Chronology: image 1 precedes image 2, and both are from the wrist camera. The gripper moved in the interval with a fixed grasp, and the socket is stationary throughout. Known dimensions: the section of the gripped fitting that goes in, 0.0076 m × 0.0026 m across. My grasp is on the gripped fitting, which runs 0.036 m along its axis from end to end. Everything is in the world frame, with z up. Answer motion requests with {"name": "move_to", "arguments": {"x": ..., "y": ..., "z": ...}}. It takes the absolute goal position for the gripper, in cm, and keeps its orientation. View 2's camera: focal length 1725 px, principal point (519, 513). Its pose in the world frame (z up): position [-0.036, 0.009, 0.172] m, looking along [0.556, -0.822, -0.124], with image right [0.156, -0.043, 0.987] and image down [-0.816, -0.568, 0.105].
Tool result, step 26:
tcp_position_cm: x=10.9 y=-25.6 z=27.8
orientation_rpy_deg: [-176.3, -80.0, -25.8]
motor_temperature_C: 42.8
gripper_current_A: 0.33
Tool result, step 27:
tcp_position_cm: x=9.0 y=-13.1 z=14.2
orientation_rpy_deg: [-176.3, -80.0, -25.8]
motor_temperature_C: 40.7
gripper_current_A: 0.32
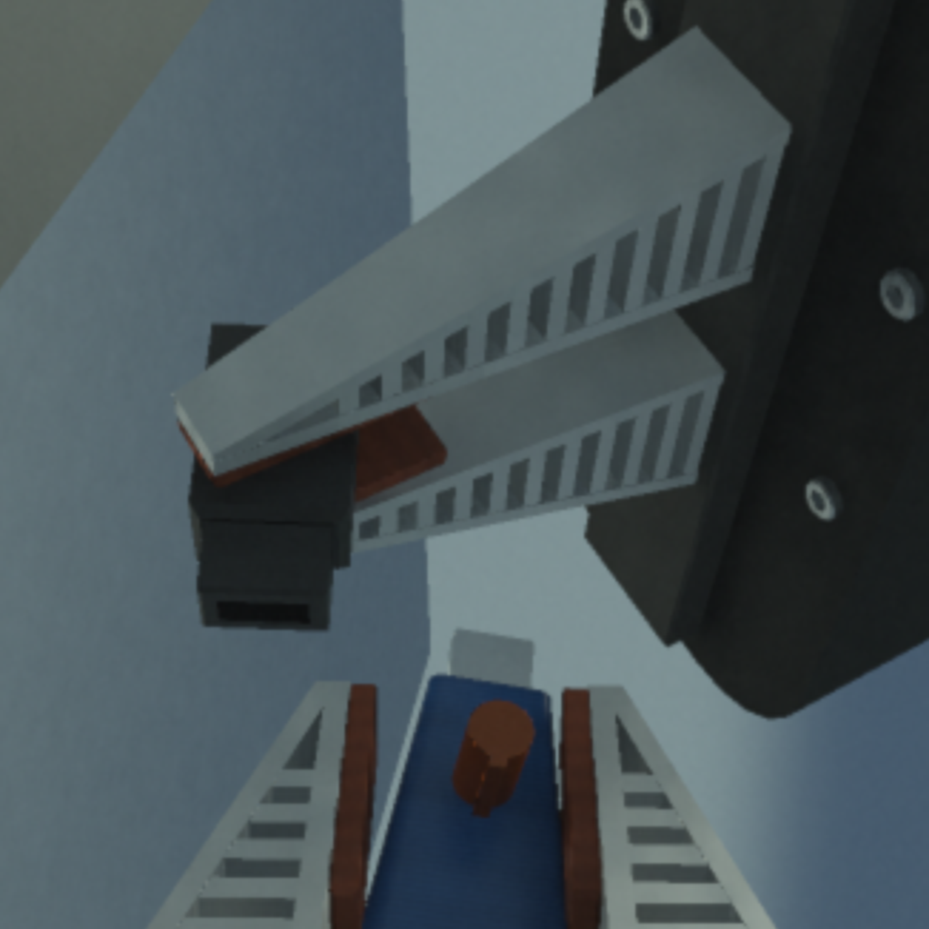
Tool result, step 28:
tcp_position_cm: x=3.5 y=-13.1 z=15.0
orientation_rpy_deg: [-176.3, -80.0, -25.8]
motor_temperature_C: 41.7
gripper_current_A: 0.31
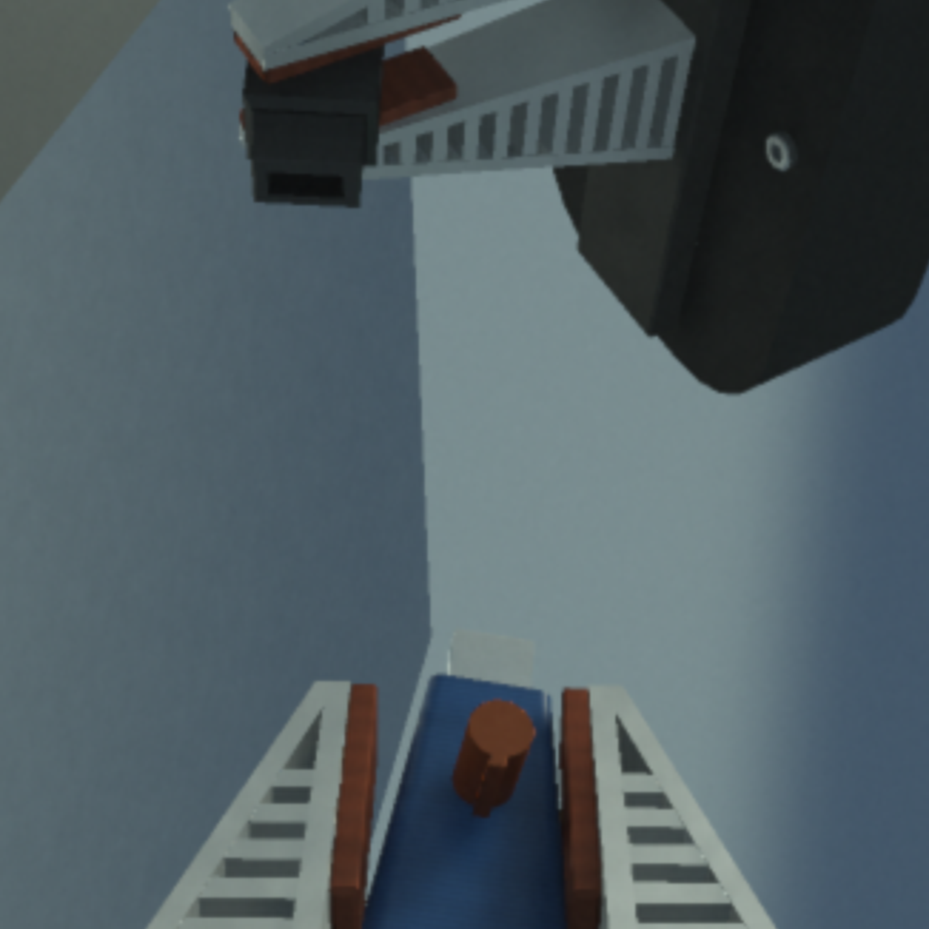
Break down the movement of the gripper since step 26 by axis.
x=-7.4 y=12.5 z=-12.8
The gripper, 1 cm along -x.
{"name": "move_to", "arguments": {"x": 2.5, "y": -13.1, "z": 15.0}}
